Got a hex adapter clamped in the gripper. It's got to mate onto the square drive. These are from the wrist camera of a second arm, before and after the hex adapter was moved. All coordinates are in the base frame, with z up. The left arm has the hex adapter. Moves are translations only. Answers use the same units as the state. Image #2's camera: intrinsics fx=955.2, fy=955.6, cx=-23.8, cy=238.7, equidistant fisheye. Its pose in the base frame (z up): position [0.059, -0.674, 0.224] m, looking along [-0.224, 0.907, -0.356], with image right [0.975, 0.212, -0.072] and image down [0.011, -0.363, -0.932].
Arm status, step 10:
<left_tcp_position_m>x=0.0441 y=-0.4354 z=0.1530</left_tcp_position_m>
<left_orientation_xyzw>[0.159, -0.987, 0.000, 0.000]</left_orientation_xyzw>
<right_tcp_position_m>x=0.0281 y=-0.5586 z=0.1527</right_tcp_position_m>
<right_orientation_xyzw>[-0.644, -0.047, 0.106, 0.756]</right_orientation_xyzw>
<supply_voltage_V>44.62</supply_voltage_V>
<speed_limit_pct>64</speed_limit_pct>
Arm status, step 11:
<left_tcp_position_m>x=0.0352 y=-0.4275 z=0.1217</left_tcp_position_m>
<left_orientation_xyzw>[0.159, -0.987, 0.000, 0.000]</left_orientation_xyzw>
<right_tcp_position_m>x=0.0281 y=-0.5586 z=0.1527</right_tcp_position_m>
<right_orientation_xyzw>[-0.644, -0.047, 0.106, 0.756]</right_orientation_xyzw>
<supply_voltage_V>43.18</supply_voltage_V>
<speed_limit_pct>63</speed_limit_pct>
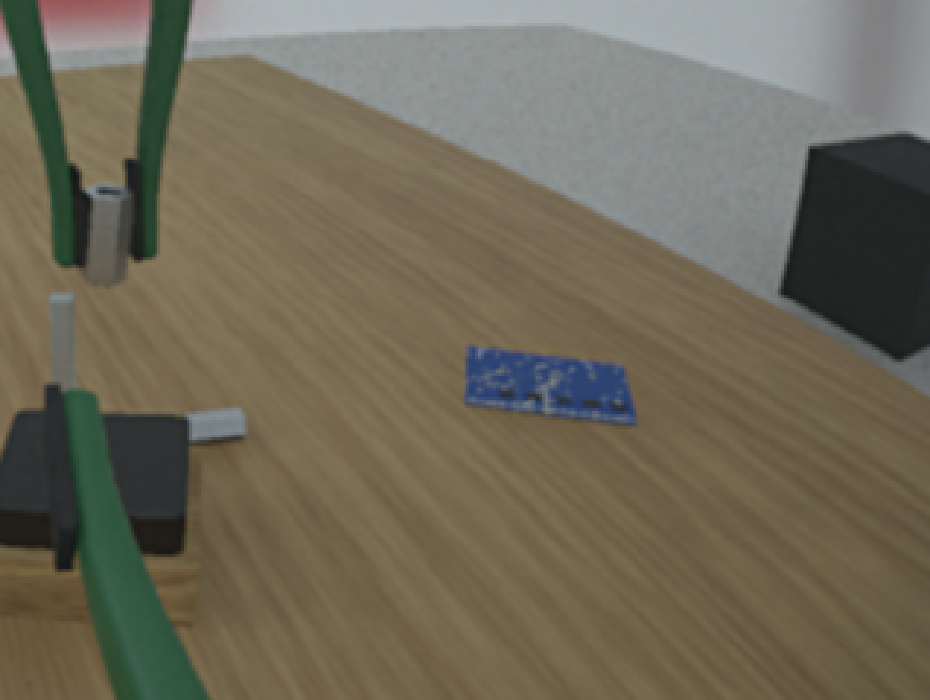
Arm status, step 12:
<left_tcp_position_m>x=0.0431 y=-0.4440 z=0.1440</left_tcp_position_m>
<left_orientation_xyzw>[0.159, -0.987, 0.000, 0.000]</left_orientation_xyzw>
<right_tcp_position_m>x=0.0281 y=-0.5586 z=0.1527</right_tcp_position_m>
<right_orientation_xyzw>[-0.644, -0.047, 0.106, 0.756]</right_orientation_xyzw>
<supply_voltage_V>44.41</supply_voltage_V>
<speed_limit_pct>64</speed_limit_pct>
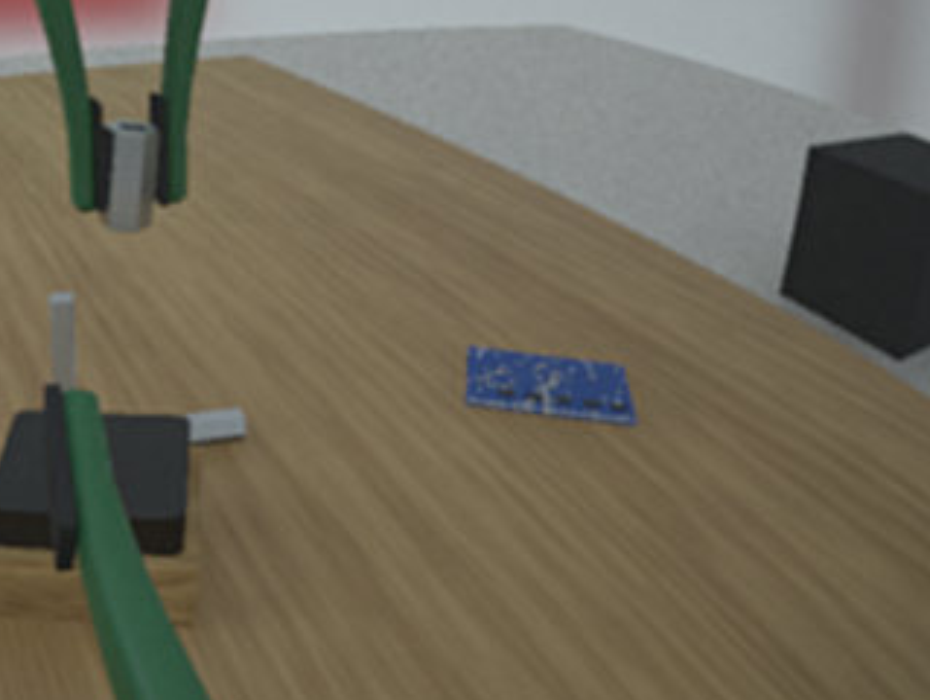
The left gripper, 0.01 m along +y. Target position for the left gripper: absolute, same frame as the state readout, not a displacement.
x=0.0431 y=-0.4340 z=0.1440
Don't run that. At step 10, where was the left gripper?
x=0.0441 y=-0.4354 z=0.1530
